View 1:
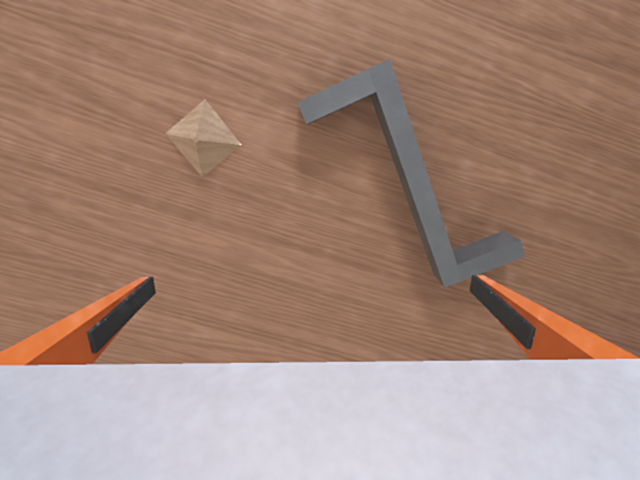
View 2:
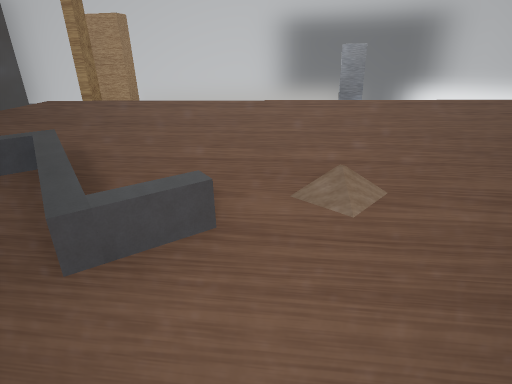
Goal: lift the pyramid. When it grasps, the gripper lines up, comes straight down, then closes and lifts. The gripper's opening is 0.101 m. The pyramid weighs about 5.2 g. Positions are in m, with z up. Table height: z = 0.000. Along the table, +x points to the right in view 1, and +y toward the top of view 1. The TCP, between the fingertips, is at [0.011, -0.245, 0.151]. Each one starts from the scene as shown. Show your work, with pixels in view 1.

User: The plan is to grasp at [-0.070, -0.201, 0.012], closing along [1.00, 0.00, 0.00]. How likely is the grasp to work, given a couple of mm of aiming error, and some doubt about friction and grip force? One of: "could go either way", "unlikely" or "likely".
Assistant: Open fingertips: [117, 135] and [268, 136]
Their height above the table: 0.012 m
Way in: clear.
The fingers overlap it by 0.004 m from their tips.
They meet a corner or a slope.
That's too steep for friction to hold.
Answer: unlikely

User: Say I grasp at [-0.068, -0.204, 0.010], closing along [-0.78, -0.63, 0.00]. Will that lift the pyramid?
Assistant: Open fingertips: [149, 186] and [253, 89]
Their height above the table: 0.010 m
Way in: clear.
The fingers overlap it by 0.007 m from their tips.
They meet a corner or a slope.
That's too steep for friction to hold.
Answer: No.
